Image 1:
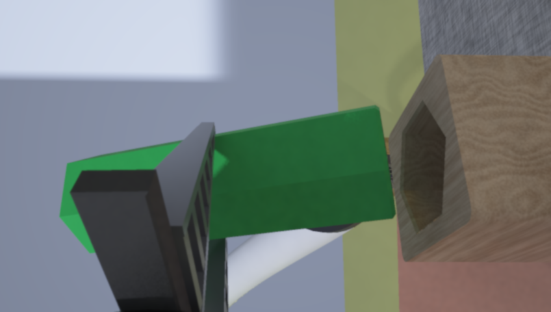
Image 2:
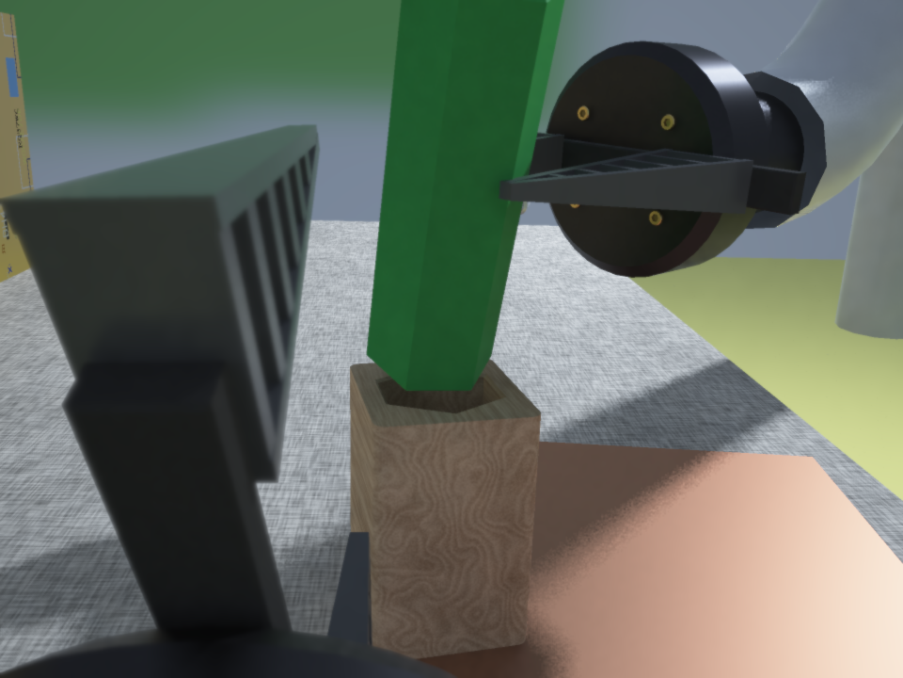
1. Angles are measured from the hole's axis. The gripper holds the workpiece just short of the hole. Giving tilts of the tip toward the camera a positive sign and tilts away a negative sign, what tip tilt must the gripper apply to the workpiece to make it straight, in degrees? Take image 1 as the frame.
-16.7°

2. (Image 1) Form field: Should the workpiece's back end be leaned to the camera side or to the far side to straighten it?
The back end should be leaned 16.7° to the camera side.

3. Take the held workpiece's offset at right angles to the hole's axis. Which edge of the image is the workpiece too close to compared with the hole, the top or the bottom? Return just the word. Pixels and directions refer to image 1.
top

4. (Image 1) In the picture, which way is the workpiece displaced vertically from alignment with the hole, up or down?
Up

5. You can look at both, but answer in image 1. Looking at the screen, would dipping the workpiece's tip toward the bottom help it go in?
Yes

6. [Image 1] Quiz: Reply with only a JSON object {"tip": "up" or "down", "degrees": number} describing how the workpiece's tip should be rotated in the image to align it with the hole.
{"tip": "down", "degrees": 9.1}
